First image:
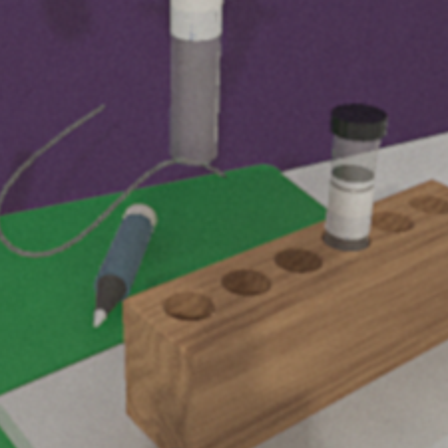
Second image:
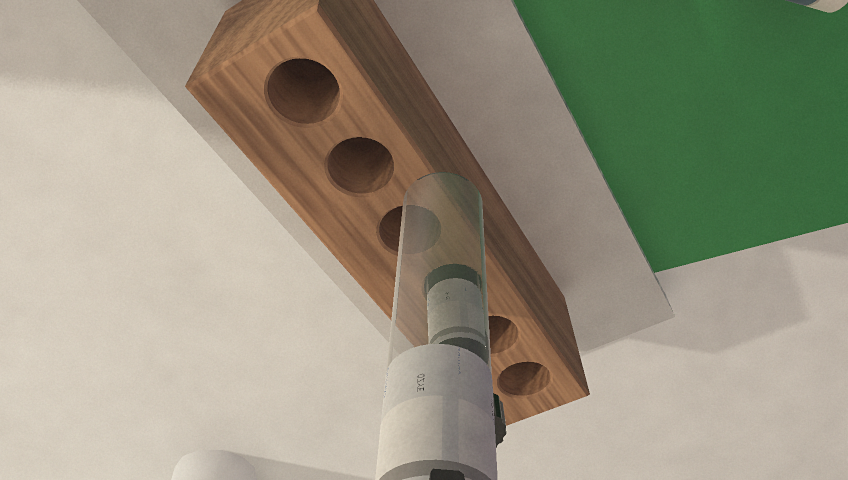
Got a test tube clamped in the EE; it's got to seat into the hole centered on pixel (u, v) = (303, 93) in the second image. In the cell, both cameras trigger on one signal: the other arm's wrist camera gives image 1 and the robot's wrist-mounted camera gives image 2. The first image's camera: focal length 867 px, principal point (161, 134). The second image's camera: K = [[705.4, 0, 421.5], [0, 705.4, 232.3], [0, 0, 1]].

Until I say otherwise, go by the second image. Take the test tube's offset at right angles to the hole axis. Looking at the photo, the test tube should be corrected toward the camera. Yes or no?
Yes
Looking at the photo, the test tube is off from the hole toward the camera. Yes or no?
No
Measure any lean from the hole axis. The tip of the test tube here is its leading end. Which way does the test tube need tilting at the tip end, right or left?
Left
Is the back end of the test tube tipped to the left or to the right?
left
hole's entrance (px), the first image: (189, 304)
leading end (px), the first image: (193, 155)
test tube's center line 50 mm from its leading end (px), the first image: (195, 33)
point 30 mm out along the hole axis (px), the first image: (190, 233)
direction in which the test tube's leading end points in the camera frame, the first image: [0.00, 0.89, 0.45]
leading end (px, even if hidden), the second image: (442, 202)
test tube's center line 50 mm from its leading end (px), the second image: (438, 377)
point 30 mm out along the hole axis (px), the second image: (289, 153)
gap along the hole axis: 43.9 mm
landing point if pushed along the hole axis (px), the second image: (435, 108)
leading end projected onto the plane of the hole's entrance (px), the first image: (191, 253)
